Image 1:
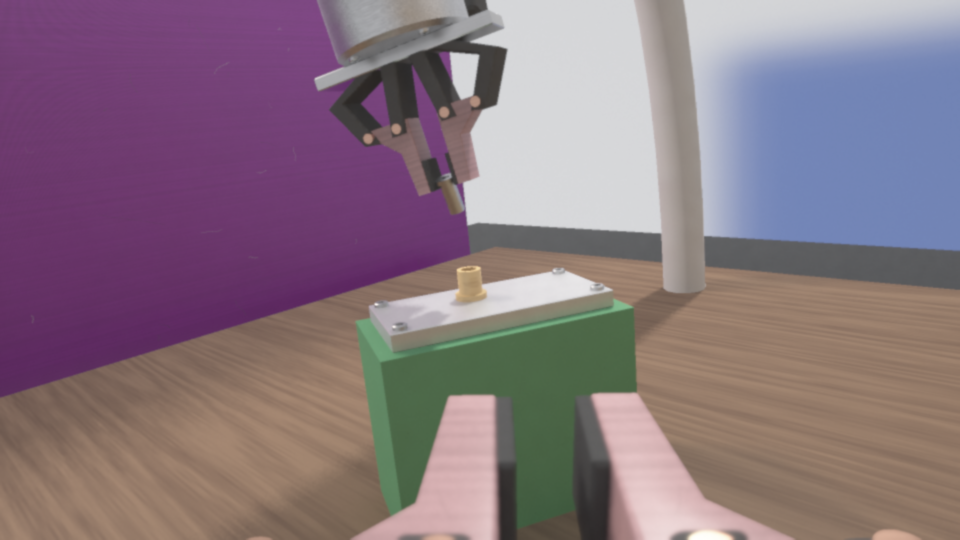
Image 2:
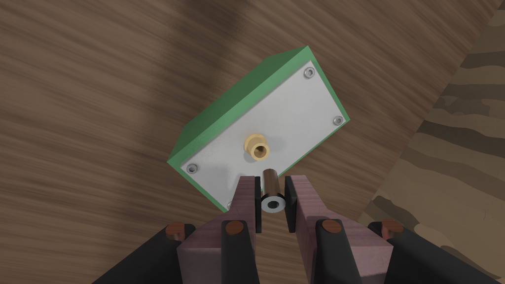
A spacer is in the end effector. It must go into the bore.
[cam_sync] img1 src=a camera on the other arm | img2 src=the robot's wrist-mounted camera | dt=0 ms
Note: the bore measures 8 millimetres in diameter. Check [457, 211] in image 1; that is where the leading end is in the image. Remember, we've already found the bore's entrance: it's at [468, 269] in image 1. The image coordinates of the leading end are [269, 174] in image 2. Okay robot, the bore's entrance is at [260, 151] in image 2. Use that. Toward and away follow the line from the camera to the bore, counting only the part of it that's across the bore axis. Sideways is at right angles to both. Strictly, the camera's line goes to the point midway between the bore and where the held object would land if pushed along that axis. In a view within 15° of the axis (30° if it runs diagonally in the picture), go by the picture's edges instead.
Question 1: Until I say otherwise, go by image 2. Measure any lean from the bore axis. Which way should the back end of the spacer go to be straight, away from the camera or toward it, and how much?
Toward the camera, 8 degrees.
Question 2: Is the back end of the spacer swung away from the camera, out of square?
Yes
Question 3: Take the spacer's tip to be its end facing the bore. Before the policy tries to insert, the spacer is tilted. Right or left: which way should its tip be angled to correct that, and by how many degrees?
Left, 16 degrees
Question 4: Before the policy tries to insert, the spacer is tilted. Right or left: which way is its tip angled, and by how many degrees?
Right, 16 degrees
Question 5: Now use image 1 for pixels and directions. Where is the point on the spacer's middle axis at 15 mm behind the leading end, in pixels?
[446, 182]
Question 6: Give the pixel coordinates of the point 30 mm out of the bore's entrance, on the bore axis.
[462, 208]
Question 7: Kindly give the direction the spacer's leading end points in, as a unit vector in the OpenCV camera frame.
[0.33, 0.85, 0.41]
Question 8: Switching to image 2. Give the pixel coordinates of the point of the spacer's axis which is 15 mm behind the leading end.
[272, 199]
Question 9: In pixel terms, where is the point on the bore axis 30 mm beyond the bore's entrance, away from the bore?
[275, 175]
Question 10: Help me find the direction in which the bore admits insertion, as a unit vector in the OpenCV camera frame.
[-0.20, -0.30, 0.93]
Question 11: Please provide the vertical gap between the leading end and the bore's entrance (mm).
28.8 mm
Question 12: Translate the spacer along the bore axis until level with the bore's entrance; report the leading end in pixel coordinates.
[256, 152]
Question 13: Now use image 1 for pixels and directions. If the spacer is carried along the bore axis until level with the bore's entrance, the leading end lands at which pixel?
[463, 269]
